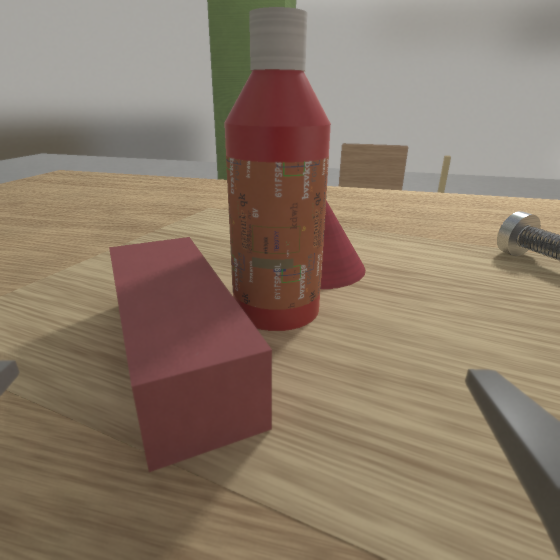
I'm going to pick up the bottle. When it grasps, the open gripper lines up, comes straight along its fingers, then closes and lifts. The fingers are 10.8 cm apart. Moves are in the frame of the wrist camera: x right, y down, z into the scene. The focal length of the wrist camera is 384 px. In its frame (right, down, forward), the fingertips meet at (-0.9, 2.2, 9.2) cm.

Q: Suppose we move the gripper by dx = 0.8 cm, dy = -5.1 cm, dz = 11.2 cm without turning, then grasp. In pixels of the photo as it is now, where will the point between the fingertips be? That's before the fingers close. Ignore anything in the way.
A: (277, 225)

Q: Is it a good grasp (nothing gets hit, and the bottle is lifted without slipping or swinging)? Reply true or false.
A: false

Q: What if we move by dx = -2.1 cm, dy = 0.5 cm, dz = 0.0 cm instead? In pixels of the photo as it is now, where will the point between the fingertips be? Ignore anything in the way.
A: (154, 390)
